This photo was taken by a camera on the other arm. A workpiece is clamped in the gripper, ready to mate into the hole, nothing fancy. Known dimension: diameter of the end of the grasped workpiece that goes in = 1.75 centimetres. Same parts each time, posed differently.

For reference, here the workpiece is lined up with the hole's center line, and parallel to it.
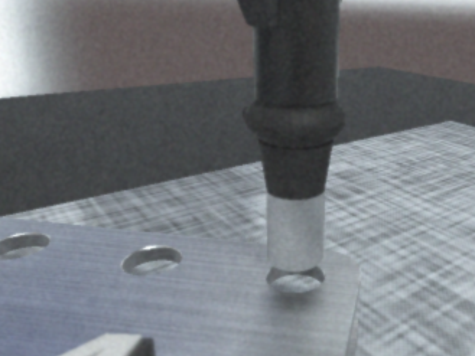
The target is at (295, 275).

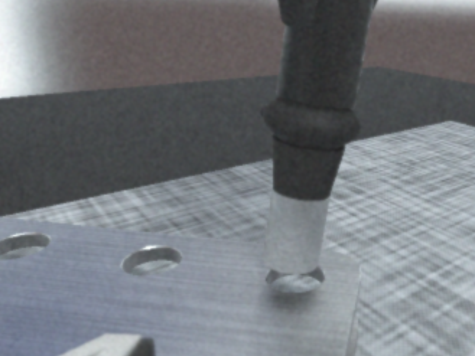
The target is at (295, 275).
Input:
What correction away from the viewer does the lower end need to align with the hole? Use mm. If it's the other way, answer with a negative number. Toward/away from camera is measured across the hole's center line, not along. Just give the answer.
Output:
0.8
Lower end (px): (290, 261)
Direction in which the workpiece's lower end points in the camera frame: [-0.17, 0.96, 0.22]

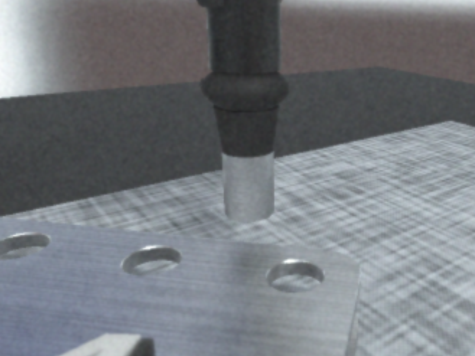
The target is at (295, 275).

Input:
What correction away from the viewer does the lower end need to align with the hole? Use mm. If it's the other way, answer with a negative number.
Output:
-26.6
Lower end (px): (249, 212)
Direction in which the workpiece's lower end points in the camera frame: [-0.04, 0.96, 0.29]

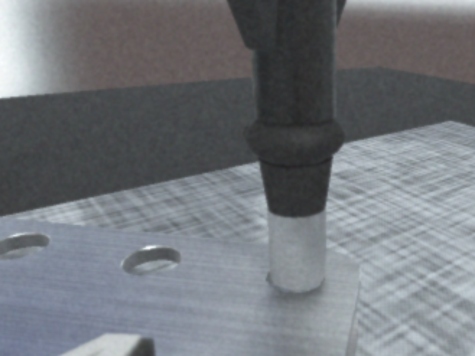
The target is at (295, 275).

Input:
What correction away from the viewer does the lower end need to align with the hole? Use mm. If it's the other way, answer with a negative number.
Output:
1.7
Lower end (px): (298, 275)
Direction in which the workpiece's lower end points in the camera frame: [-0.01, 0.96, 0.27]
